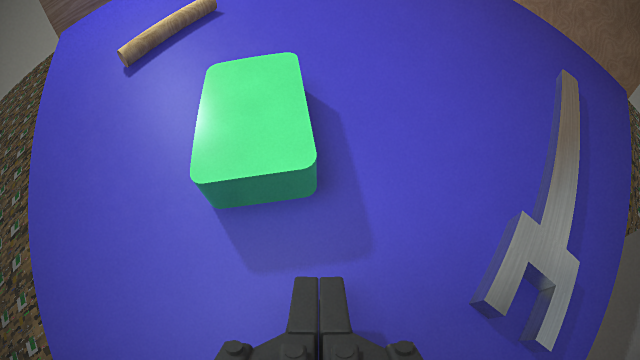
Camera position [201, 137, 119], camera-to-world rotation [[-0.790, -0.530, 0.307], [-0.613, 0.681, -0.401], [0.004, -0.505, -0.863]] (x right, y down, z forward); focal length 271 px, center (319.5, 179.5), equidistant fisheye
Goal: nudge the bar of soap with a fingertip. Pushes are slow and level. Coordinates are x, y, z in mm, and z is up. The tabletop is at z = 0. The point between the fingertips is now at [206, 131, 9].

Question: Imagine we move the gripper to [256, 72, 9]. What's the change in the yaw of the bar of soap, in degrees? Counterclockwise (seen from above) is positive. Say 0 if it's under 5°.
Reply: 21

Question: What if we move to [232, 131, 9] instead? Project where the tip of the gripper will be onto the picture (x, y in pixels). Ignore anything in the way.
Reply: [267, 263]

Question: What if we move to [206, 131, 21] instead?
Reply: [318, 301]
